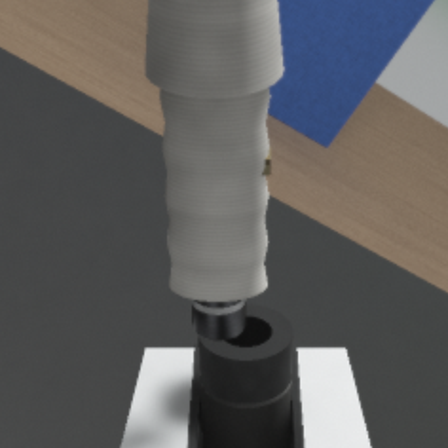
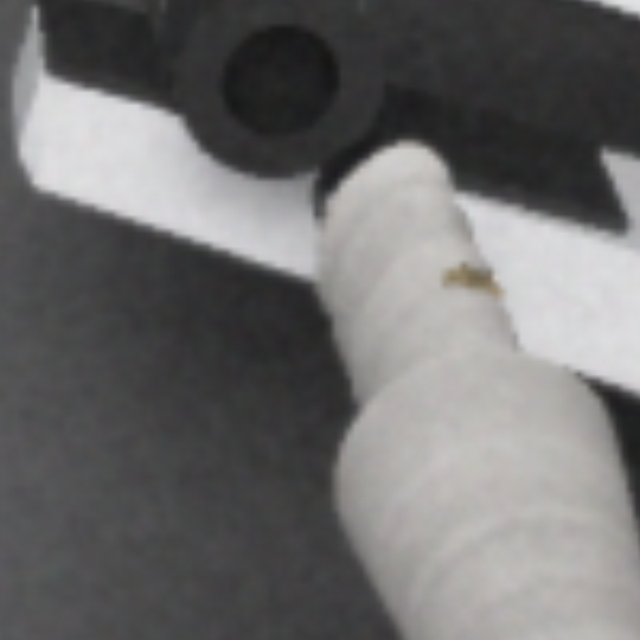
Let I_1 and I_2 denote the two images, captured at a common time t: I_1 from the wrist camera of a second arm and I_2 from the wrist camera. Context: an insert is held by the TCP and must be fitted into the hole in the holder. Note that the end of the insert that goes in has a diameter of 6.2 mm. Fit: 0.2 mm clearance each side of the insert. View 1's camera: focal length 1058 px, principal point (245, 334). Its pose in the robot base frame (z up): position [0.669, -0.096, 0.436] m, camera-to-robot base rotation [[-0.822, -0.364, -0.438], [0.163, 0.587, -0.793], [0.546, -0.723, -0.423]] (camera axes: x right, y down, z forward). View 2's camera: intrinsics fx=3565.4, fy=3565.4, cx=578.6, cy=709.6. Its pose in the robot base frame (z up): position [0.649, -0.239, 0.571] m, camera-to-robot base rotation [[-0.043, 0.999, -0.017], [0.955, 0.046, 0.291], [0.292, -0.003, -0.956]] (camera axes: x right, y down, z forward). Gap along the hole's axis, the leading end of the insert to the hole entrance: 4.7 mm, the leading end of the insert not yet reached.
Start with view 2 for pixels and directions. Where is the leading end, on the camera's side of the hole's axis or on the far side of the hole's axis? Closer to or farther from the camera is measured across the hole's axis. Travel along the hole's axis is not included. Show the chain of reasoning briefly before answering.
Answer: View 2: leading end at (367, 192), hole at (280, 81)
View 1: leading end at (219, 325), hole at (245, 331)
Let g be the gap along the axis, d the offset away from view 2's camera, and s the offset to the right in view 2
s ≈ 2.2 mm
In view 2 it looks 7.1 mm out along the axis: 0.43 g + 0.9 d - 0.01 s = 7.1
In view 1 it looks 0.7 mm out along the axis: 0.81 g - 0.37 d - 0.47 s = 0.7
Solving: g = 4.7 mm, d = 5.7 mm
Final answer: far side
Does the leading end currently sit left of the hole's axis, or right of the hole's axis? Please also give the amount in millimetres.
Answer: 2.2 mm right
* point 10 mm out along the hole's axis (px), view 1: (245, 262)
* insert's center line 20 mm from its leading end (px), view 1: (216, 170)
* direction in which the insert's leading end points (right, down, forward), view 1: [0.00, 0.81, 0.59]
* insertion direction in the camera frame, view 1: [0.00, 0.80, 0.60]
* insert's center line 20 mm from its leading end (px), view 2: (434, 366)
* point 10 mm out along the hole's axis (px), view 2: (309, 160)
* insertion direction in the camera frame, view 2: [-0.22, -0.55, 0.81]
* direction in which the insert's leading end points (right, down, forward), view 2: [-0.22, -0.55, 0.81]
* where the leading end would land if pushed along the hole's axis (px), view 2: (352, 155)
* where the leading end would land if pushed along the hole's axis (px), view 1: (219, 357)
